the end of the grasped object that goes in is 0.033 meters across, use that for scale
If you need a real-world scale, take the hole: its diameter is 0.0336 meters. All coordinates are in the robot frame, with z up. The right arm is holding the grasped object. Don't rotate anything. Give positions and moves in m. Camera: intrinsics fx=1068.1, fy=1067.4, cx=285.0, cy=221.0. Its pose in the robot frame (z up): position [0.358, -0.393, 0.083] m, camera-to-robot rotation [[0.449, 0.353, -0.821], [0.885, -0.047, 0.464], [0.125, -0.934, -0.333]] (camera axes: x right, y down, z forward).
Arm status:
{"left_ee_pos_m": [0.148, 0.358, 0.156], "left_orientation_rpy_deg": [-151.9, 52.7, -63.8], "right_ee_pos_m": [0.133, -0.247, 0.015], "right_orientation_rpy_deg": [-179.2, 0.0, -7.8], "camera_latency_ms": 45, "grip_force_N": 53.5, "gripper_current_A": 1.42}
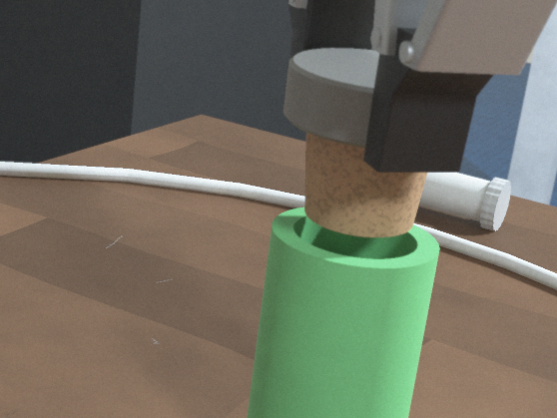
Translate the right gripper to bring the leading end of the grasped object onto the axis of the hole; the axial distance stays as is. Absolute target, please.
[0.133, -0.247, 0.015]

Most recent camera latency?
45 ms

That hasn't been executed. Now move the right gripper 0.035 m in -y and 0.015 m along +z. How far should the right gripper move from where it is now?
[0.000, -0.035, 0.015]
